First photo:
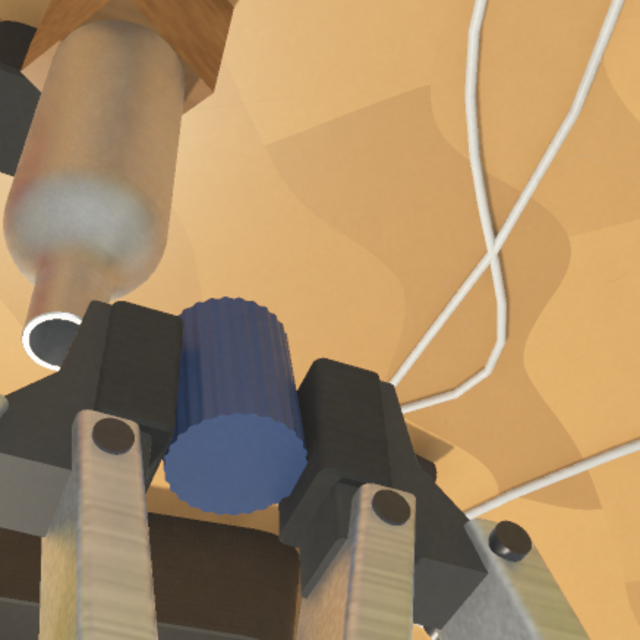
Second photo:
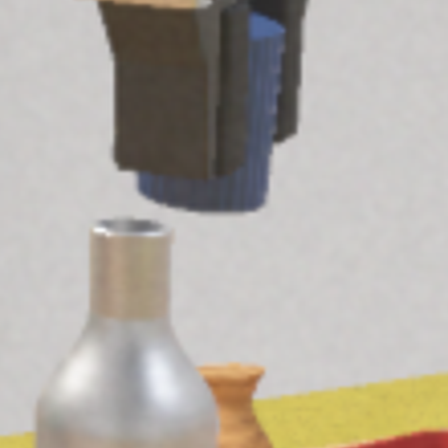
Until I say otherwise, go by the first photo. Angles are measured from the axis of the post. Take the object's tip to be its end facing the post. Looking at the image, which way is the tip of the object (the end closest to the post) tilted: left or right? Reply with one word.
left
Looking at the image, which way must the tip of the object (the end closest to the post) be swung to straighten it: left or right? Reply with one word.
right
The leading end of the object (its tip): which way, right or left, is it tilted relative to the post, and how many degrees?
Left, 5°
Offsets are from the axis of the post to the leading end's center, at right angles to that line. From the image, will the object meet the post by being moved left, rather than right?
Yes
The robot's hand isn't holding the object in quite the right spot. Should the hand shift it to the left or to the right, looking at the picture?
It should shift it to the left.
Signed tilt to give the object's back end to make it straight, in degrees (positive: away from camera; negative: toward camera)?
+3°
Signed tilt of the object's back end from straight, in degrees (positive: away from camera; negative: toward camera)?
-3°
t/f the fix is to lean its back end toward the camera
false
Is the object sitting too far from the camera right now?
No
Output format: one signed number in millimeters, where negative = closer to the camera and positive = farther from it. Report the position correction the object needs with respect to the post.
11.9
